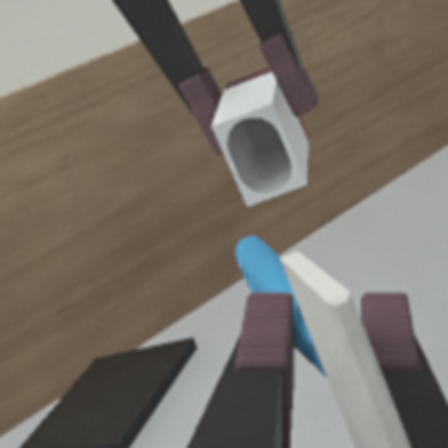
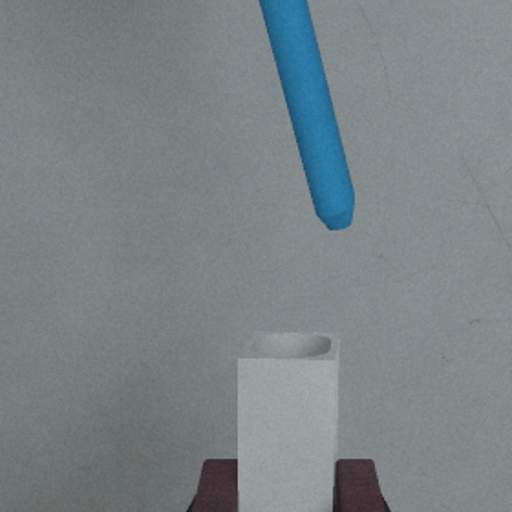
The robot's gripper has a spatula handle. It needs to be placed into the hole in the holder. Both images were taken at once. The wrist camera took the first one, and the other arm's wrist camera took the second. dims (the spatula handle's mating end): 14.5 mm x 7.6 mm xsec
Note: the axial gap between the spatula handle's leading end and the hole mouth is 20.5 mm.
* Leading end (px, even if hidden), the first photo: (255,263)
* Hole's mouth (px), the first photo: (259,155)
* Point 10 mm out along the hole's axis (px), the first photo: (257,168)
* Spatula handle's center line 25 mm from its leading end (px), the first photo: (265,276)
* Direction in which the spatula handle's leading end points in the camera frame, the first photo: [-0.16, 0.00, 0.99]
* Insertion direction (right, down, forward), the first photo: [-0.01, -0.30, 0.95]
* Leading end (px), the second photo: (340,223)
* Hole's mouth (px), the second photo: (292,344)
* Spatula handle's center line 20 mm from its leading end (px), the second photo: (314,123)
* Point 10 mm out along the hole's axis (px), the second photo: (292,289)
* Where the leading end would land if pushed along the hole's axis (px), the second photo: (338,325)
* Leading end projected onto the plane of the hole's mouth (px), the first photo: (260,231)
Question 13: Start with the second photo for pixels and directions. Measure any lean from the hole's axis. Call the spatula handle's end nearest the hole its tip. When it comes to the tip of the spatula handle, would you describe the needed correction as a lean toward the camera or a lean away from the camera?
Toward
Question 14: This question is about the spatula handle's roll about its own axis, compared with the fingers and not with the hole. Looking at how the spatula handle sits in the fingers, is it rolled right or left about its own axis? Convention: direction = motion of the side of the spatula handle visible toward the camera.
Right
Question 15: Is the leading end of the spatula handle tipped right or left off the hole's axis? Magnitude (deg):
15 degrees right
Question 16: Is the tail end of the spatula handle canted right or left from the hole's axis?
Left
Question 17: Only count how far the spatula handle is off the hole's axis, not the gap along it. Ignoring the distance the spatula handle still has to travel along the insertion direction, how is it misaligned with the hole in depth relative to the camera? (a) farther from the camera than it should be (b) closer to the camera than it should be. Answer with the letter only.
a
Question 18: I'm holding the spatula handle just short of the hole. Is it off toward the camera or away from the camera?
It's off away from the camera.
